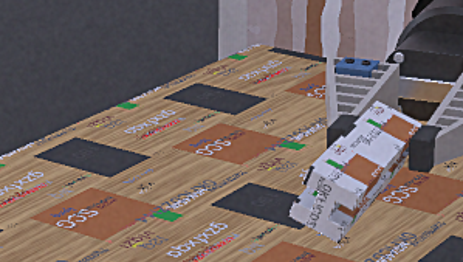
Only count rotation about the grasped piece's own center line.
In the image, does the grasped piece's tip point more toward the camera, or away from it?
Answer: toward
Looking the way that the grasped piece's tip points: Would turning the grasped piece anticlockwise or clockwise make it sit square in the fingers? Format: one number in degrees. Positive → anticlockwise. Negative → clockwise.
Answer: -21
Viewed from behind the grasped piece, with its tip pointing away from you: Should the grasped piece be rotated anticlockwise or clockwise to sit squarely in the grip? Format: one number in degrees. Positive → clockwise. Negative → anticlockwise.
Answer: 21
